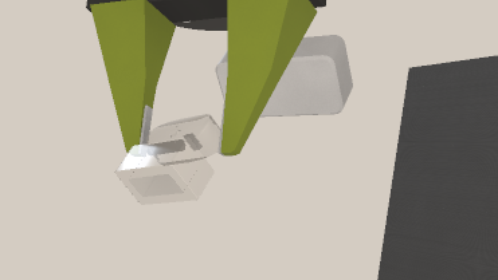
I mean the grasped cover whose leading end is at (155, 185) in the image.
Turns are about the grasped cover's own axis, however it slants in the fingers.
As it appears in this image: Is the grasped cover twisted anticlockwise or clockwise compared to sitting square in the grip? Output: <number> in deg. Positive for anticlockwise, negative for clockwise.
15

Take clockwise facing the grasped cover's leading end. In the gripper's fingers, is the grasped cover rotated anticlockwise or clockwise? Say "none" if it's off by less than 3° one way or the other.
anticlockwise

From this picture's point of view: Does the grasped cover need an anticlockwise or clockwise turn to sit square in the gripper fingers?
clockwise
